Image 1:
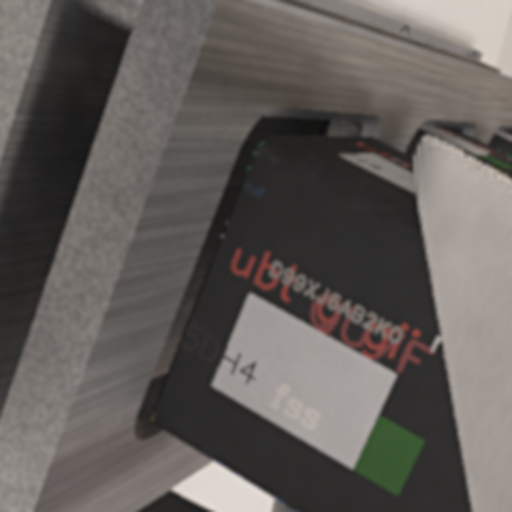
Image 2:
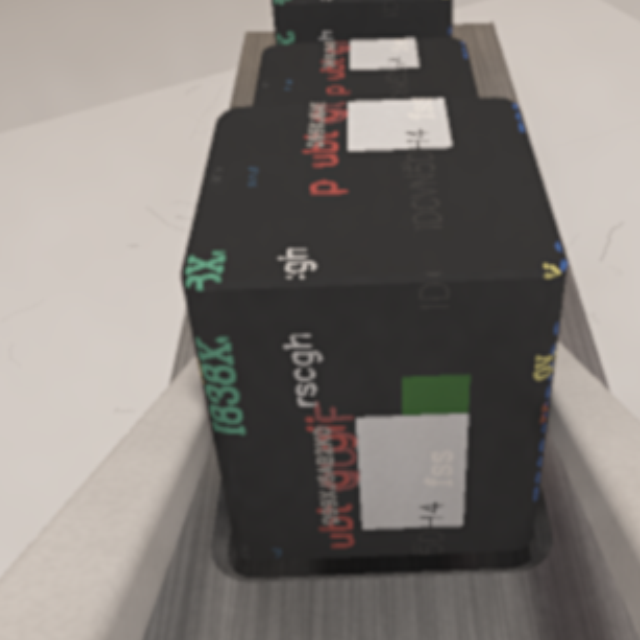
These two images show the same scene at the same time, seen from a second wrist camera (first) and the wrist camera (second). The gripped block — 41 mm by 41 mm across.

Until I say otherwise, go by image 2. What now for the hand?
It's lined up and straight, so push it straight in.
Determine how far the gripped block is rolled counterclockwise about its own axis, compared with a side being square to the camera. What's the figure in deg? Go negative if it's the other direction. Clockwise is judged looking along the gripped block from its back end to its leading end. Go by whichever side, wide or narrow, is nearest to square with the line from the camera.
0
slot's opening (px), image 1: [270, 264]
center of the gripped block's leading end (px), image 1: [270, 267]
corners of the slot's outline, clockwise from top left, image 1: [258, 121], [379, 127], [279, 361], [136, 434]
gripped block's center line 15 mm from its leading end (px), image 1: [361, 316]
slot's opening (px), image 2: [378, 446]
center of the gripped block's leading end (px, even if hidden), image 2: [380, 446]
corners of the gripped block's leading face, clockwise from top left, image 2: [259, 363], [495, 354], [531, 549], [237, 559]
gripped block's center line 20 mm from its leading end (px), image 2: [376, 345]
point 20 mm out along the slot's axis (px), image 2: [374, 346]
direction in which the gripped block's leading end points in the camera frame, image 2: [0.03, 0.77, 0.64]
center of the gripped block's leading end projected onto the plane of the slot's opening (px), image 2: [380, 446]
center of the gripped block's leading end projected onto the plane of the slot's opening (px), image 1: [269, 266]
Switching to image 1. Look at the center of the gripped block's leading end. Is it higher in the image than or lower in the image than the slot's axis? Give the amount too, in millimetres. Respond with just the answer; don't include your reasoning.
0.3 mm lower
